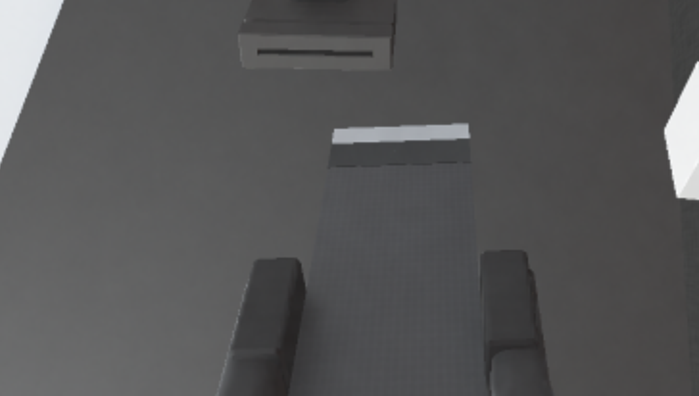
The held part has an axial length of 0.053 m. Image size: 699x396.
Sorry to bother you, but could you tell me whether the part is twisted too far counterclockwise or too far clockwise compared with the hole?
Counterclockwise
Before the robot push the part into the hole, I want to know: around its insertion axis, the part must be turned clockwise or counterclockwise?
Clockwise
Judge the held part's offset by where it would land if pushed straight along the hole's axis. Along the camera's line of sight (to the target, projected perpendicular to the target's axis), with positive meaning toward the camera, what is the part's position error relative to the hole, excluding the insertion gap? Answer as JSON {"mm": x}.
{"mm": 7.6}
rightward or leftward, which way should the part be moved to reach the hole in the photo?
leftward
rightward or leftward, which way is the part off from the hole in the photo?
rightward
